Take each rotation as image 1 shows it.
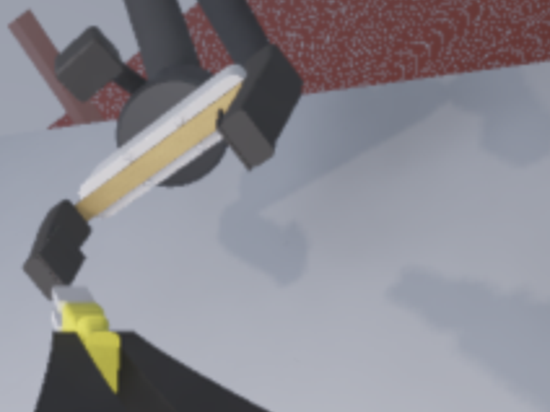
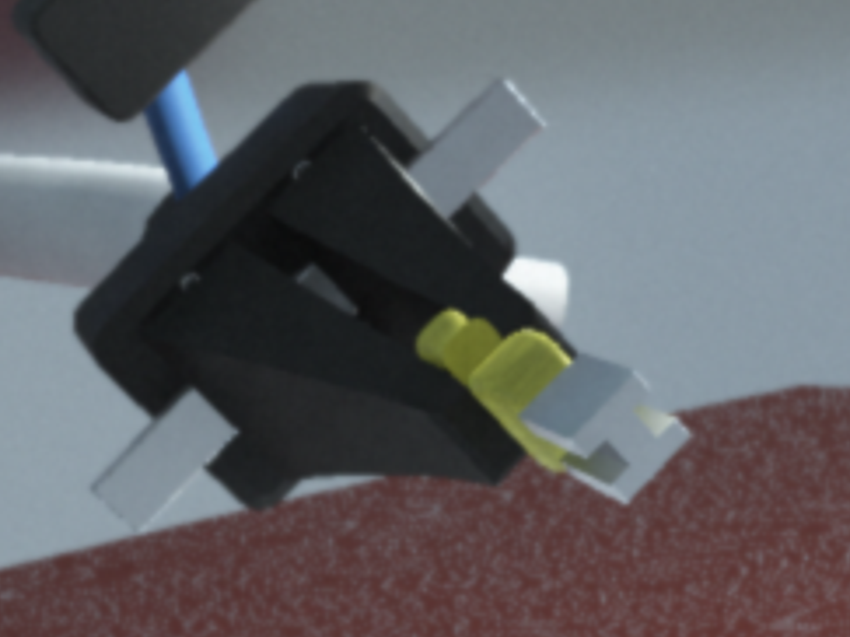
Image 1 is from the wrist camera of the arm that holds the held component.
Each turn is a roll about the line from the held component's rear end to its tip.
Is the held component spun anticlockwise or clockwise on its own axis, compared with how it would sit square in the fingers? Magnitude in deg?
0°
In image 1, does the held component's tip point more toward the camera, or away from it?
Away
